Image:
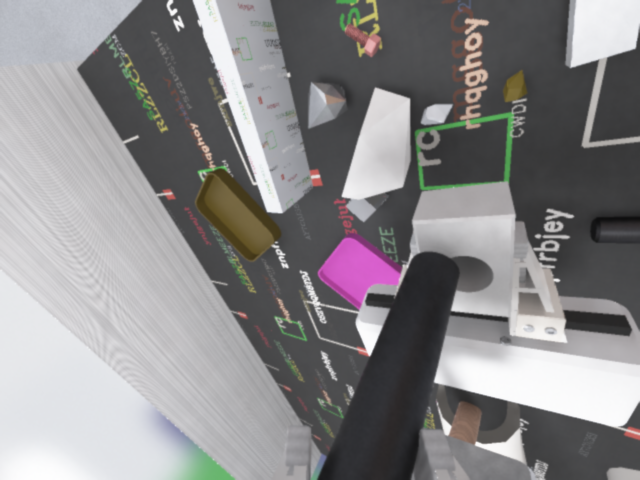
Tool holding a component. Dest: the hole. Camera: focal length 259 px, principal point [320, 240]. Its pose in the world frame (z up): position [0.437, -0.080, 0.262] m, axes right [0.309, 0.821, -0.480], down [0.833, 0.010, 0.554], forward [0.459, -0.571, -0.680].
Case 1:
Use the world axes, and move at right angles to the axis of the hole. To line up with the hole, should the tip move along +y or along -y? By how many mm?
11.5 mm +y
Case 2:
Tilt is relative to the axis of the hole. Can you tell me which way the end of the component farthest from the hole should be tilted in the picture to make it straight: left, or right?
Right
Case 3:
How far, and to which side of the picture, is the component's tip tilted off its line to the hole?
5.8° to the right
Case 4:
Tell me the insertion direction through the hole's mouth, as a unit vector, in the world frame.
[0.00, -0.06, -1.00]
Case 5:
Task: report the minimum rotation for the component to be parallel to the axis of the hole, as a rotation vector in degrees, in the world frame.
[-6, -3, 0]
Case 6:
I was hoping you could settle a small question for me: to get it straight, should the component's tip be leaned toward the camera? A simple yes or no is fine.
No
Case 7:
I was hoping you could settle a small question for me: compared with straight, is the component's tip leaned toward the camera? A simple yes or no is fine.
Yes
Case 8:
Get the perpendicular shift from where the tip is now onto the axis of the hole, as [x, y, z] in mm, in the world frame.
[6.8, 11.5, -0.7]
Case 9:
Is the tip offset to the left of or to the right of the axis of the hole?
left
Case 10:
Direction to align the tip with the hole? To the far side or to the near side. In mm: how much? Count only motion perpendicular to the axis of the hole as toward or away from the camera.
5.1 mm to the far side
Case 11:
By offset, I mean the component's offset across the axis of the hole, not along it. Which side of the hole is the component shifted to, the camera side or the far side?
The camera side, 5.1 mm.
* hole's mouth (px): [465, 274]
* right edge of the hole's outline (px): [493, 278]
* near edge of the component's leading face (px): [435, 252]
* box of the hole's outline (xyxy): [439, 255, 493, 292]
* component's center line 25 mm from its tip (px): [420, 309]
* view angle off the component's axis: 44.8°
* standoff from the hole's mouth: 3.2 mm
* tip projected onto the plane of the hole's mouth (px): [435, 262]
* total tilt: 7.2°
